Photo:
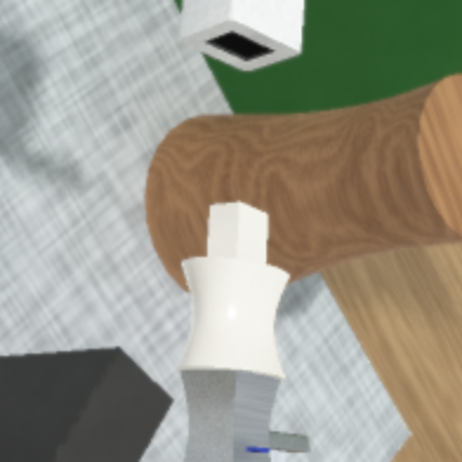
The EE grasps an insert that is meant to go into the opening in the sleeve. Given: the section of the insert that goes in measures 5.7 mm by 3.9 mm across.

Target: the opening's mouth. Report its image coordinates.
[239, 46]
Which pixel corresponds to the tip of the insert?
[239, 209]
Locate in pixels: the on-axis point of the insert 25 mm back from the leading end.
[228, 440]
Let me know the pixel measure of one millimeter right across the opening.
9.2
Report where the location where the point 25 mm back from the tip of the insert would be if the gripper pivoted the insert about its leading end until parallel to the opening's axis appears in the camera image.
[227, 439]
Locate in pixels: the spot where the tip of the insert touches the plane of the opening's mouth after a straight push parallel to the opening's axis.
[249, 73]
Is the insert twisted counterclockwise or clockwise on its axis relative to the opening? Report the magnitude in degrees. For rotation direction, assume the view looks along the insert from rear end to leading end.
Clockwise, 13°
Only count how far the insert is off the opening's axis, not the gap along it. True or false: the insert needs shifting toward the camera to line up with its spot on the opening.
True
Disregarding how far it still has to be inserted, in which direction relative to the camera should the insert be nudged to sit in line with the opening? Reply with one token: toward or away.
toward
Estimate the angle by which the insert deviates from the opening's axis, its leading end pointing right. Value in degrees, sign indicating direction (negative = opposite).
0
